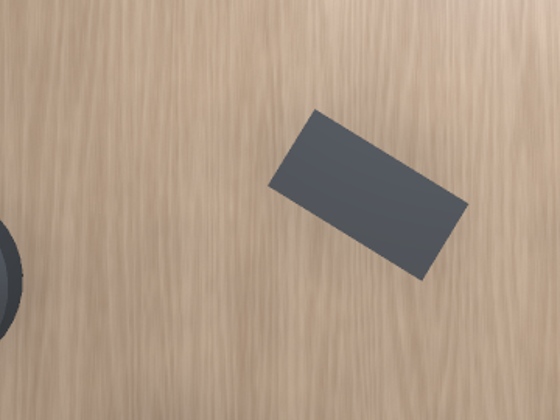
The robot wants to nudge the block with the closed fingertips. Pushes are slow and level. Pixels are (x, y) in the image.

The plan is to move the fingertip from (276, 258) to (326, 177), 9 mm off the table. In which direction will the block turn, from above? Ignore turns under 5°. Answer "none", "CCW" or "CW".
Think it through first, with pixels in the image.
In the image, it goes mostly up.
The center of mass is at (364, 192).
The push's line passes left of the center of mass.
Pushing up, left of the center of mass, turns it clockwise.
Answer: CW
